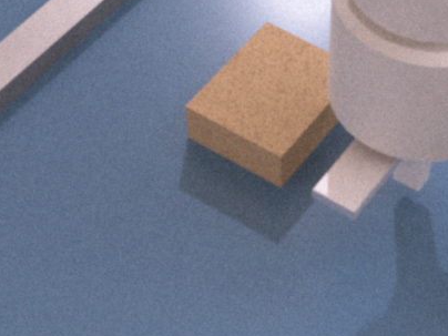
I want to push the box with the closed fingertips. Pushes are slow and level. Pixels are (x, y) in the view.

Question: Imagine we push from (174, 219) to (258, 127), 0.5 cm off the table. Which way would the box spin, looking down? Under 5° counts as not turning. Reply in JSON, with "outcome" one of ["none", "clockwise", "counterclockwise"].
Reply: {"outcome": "none"}
